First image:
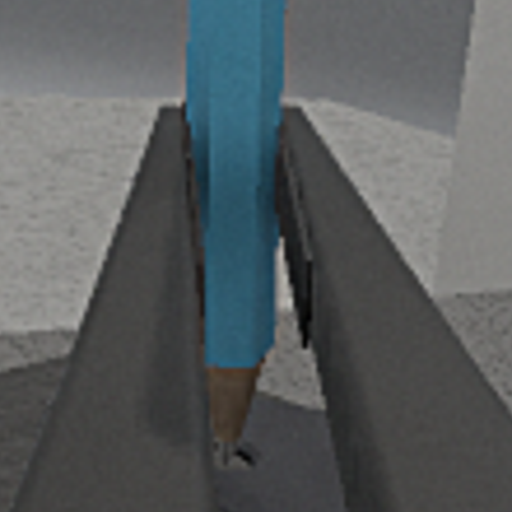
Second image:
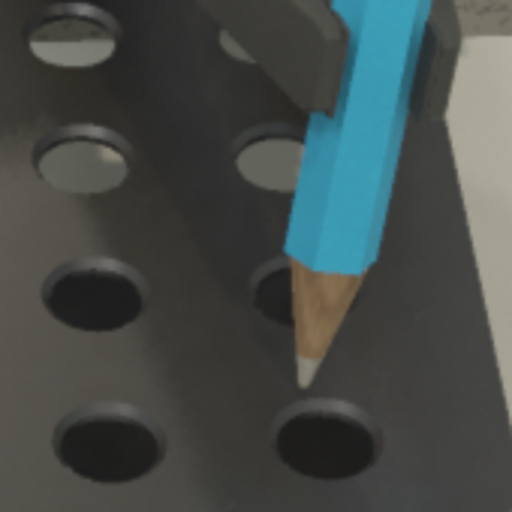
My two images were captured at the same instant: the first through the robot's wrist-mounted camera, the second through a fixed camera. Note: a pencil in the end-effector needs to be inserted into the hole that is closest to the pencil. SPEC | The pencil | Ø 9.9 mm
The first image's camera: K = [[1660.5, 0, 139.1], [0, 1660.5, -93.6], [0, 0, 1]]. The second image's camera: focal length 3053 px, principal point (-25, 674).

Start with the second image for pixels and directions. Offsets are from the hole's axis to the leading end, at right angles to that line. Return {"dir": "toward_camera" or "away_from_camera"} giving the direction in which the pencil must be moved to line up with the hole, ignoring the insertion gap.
{"dir": "toward_camera"}

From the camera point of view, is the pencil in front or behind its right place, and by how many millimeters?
Behind, 6 mm

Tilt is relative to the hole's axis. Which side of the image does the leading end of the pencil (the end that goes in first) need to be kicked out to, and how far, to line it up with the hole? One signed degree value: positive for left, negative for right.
-4°

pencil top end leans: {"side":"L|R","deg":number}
{"side":"R","deg":4}

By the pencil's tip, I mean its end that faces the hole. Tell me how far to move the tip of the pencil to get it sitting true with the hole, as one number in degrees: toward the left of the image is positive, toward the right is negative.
-4°

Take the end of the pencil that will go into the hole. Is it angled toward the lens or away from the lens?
Toward the lens

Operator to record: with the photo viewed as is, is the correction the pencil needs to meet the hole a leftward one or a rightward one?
Rightward

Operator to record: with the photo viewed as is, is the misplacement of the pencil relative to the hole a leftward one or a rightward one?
Leftward

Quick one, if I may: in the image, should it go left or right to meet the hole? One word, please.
right
